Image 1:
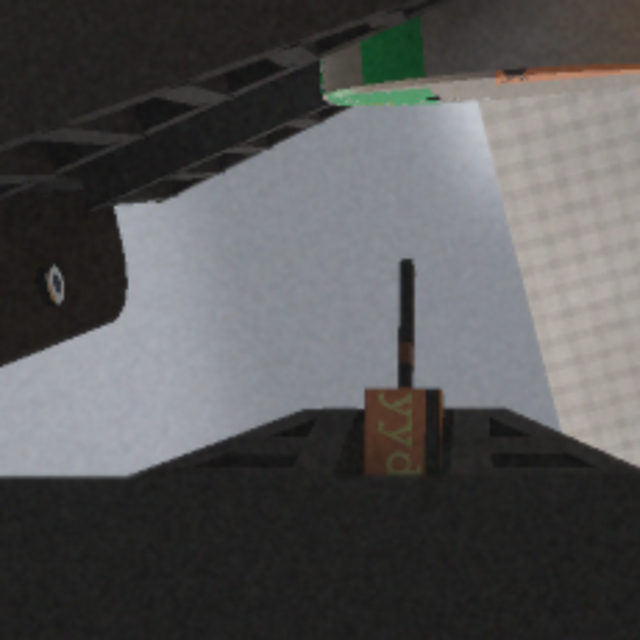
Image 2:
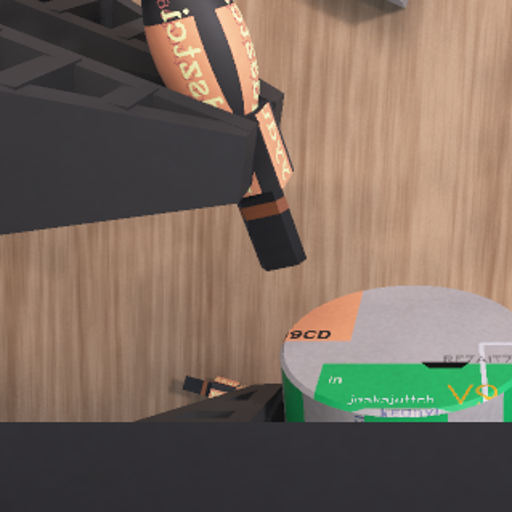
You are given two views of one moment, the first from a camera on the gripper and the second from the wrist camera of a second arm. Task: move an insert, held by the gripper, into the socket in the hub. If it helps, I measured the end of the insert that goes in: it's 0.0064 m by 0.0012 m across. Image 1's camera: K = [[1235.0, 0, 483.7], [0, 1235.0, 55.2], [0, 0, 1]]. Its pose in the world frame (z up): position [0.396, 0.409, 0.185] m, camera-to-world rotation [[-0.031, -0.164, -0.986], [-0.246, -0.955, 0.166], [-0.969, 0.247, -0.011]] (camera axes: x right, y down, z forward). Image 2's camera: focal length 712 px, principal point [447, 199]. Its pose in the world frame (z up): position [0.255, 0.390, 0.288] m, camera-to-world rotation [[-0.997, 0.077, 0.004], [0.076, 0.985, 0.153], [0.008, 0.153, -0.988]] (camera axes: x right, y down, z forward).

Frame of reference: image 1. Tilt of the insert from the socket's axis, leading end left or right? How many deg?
Right, 5°
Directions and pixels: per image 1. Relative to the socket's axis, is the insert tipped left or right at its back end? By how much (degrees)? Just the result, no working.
Left, 5°
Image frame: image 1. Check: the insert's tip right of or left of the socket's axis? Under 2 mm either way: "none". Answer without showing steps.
Left
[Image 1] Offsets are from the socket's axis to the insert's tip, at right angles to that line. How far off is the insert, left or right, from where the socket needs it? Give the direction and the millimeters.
4 mm left
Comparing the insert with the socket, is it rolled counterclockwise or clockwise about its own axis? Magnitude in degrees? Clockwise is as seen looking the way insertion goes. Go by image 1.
Clockwise, 1°
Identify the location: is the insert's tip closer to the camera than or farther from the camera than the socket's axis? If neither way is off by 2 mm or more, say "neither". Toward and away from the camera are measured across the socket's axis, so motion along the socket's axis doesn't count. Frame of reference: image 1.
Closer
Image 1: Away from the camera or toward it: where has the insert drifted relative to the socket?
Toward it
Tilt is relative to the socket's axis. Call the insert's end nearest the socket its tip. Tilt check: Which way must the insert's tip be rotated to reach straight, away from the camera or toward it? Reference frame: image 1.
The tip must be rotated 13° toward the camera.
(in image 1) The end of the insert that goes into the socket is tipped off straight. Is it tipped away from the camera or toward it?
away
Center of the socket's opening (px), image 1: [433, 98]
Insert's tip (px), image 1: [407, 263]
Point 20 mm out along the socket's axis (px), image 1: [447, 276]
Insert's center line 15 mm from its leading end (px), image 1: [404, 428]
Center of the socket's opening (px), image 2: [445, 365]
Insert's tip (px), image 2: [283, 266]
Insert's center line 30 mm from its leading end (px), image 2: [201, 45]
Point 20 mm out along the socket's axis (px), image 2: [445, 235]
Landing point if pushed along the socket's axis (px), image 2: [292, 375]
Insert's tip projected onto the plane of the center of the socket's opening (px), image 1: [394, 87]
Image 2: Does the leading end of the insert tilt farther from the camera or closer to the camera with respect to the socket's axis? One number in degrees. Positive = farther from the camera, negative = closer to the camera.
3
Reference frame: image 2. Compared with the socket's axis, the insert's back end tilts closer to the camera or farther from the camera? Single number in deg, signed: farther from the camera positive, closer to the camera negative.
-3
